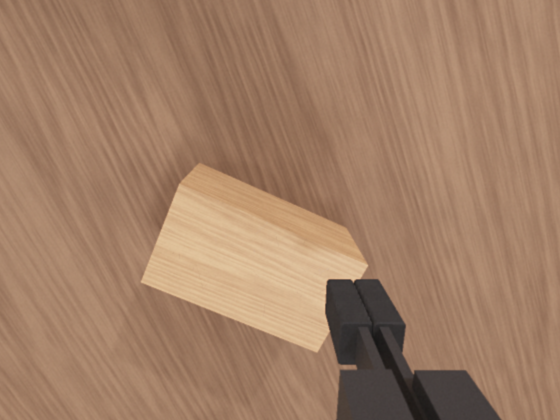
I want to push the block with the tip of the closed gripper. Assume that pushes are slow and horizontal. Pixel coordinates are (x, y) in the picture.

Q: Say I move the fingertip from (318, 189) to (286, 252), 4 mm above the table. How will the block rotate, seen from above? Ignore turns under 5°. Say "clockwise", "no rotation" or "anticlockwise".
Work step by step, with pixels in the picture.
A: In the picture, it goes mostly down.
The center of mass is at (254, 252). Projected to the push's height, it's at (256, 237).
The push's line passes right of the center of mass.
Pushing down, right of the center of mass, turns it clockwise.
Answer: clockwise
